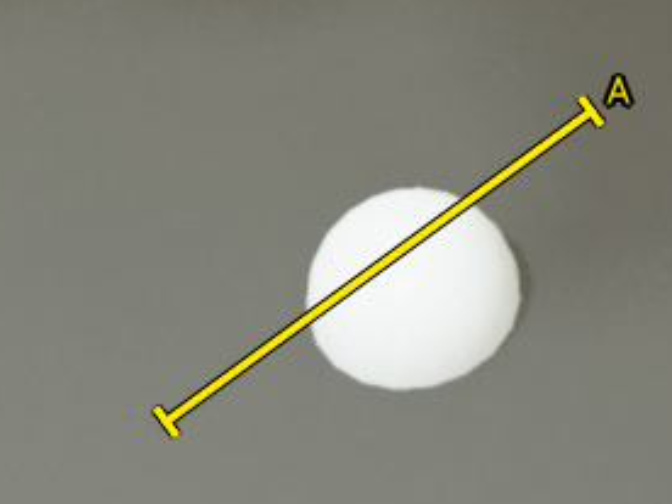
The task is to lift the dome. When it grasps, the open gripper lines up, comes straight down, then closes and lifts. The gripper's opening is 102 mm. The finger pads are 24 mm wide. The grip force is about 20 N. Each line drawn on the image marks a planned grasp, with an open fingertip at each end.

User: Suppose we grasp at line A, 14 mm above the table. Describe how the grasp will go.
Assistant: It slips out of the fingers as they lift.
